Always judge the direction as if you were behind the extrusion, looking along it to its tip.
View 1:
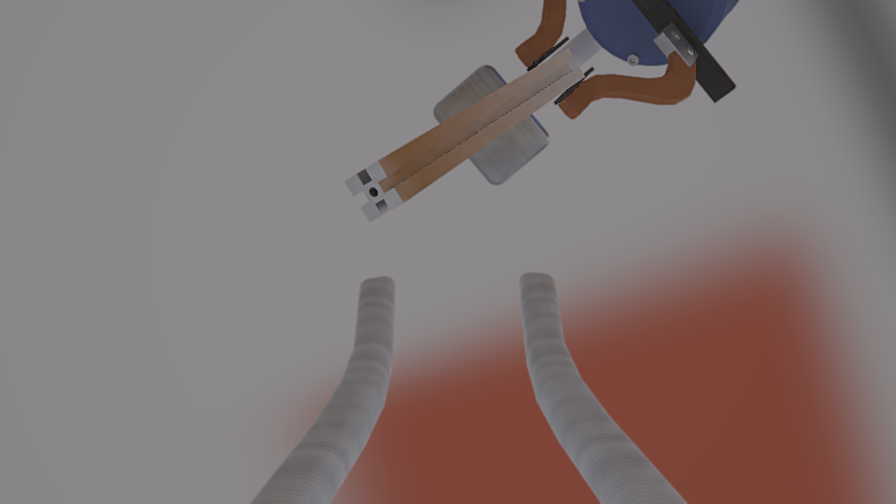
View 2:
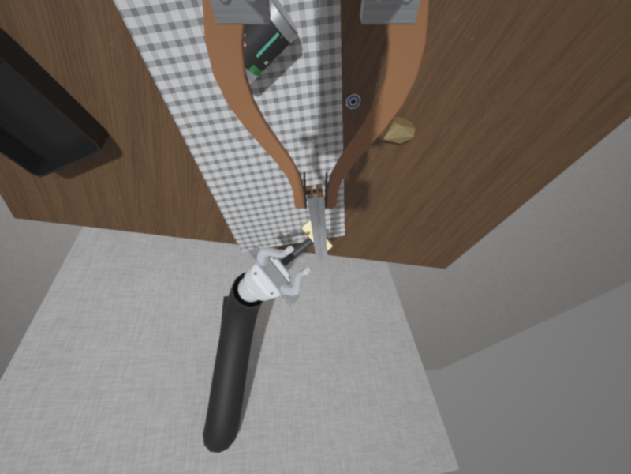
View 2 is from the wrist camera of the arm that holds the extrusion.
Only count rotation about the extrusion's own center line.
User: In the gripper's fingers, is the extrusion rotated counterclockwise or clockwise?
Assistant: counterclockwise
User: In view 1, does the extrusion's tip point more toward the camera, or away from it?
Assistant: toward
